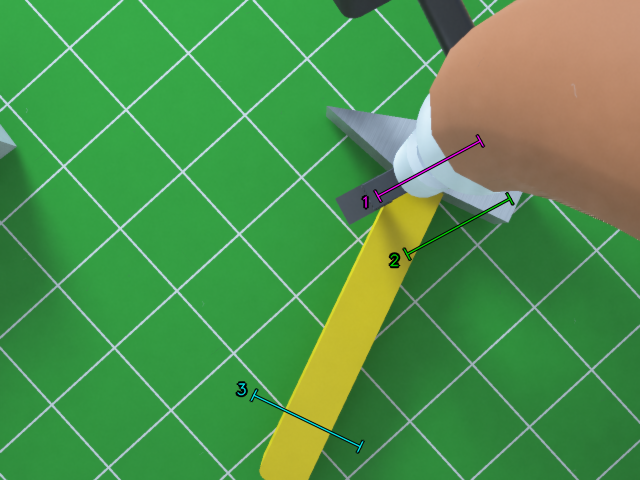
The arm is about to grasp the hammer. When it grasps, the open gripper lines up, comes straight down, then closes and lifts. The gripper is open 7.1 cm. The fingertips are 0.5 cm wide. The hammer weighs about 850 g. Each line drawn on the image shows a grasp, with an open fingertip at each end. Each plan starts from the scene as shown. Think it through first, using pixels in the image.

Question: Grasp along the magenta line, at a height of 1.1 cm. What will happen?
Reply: Open fingertips: (377, 196) and (480, 140)
Way in: clear.
The fingers overlap it by 2.1 cm from their tips.
Width at the pads: 5.3 cm
Once gripped, the pads press on it about 30° from head-on.
Weight: about 850 g
Center of mass: (429, 180), 0.6 cm horizontally from the middle of where it's gripped
That's more twist than the pads can resist.
Answer: It swings in the fingers, since they grip too far from its center of mass.

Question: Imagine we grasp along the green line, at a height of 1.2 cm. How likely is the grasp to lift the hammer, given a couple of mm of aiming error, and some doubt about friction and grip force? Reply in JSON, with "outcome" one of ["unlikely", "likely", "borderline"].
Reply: Open fingertips: (407, 254) and (509, 198)
Way in: a finger hits the hammer at (520, 197).
Answer: {"outcome": "unlikely"}
